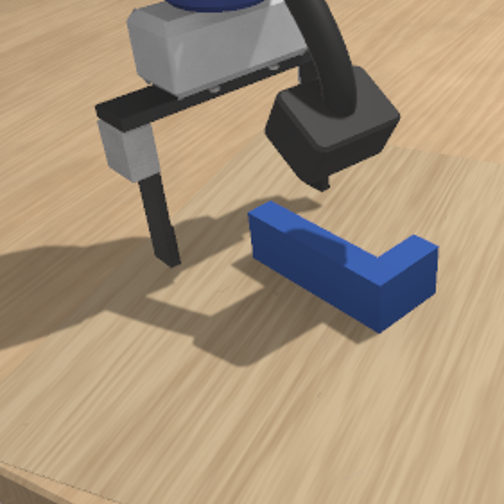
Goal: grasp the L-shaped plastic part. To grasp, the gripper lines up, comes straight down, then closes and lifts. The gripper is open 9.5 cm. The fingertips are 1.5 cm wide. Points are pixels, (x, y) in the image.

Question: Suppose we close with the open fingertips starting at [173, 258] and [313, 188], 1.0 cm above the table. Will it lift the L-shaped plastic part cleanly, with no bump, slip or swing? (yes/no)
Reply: no
